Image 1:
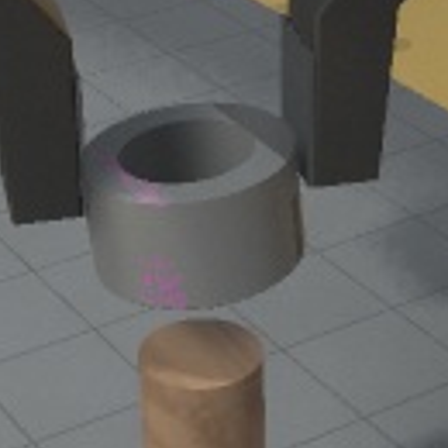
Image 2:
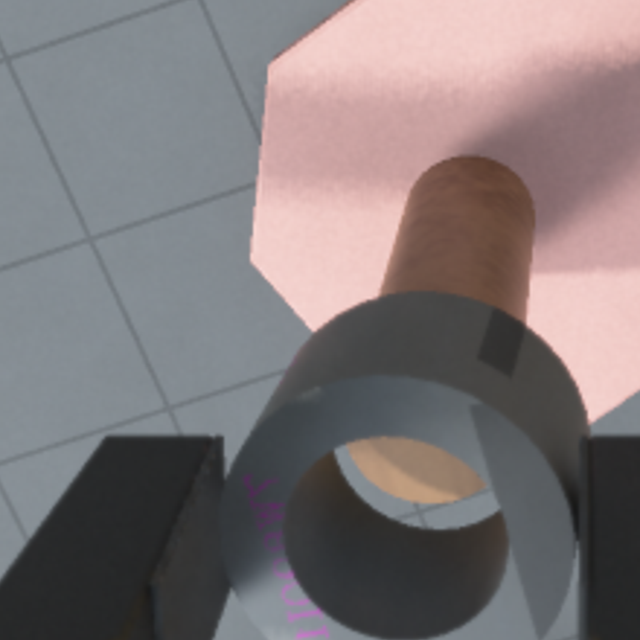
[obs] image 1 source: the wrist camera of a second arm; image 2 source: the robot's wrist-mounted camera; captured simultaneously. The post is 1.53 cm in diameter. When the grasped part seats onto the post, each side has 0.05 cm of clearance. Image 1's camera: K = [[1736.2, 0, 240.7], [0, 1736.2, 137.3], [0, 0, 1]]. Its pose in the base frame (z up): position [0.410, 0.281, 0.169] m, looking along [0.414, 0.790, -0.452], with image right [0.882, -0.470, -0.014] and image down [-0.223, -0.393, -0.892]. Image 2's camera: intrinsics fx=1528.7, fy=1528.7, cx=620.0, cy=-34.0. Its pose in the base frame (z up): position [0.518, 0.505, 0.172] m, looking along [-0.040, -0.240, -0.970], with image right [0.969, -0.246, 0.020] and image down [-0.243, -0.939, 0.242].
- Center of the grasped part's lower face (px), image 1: [200, 253]
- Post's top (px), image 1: [201, 352]
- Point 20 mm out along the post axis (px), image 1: [196, 208]
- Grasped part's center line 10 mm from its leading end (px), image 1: [190, 181]
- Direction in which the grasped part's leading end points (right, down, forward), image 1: [0.10, 0.89, 0.45]
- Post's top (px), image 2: [430, 426]
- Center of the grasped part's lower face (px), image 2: [432, 438]
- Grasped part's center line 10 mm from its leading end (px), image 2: [407, 508]
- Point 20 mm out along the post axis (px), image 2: [403, 568]
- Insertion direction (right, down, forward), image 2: [-0.02, -0.24, 0.97]
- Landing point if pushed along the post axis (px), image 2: [444, 371]
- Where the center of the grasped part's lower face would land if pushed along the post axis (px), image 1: [202, 327]
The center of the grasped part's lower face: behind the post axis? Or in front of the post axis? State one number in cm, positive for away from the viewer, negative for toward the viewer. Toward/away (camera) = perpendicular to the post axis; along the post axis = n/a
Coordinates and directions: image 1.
+0.54
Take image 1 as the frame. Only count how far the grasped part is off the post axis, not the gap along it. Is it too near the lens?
No
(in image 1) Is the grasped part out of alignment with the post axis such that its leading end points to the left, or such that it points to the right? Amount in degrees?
5 deg right
